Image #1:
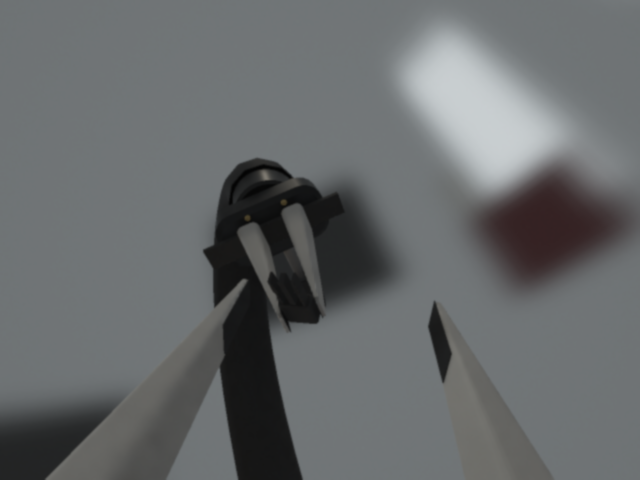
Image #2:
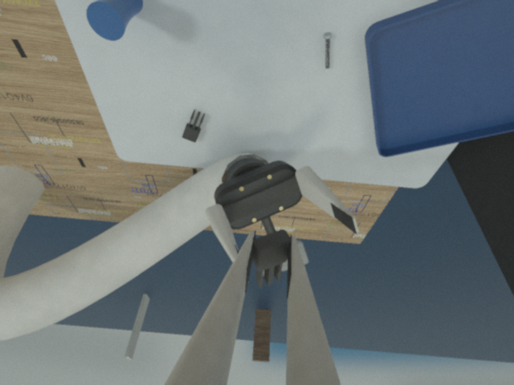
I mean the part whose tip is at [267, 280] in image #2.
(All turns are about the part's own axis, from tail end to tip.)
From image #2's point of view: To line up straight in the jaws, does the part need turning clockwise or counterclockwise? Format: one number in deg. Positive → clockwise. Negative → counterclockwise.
31
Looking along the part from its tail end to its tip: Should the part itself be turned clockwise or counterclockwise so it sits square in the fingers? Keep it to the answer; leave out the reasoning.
Clockwise
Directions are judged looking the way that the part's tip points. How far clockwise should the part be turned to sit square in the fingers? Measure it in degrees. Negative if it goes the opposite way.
31
